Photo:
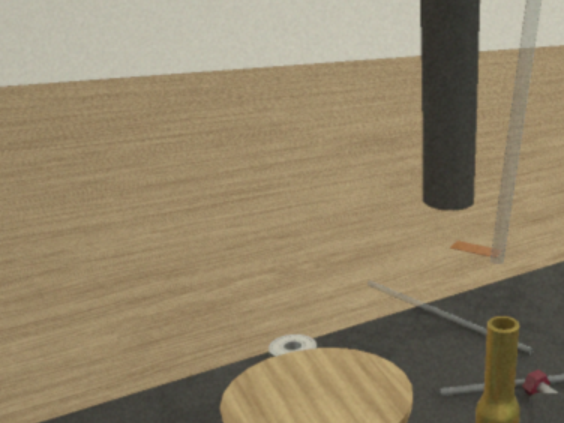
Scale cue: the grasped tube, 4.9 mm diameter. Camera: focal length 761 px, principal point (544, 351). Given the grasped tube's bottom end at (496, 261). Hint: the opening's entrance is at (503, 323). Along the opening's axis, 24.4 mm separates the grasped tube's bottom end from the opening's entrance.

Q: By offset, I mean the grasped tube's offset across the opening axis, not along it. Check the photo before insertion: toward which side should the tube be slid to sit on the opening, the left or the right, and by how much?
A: The right, 3.8 mm
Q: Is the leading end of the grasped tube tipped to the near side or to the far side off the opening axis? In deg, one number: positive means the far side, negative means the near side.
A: -5
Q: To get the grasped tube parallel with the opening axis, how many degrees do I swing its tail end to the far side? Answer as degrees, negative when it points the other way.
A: -5
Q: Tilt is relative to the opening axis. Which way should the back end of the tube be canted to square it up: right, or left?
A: It should be canted left.
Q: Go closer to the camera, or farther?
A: Closer.
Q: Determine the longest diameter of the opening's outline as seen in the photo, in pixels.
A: 24 px
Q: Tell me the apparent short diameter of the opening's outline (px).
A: 12 px
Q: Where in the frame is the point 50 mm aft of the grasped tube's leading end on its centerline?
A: (516, 121)
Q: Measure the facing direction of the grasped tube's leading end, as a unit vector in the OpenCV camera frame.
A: [-0.16, 0.89, 0.44]
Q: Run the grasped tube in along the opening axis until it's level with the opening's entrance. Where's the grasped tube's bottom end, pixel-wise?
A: (493, 320)
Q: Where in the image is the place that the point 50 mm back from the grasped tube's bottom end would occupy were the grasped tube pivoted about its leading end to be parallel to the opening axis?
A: (504, 122)
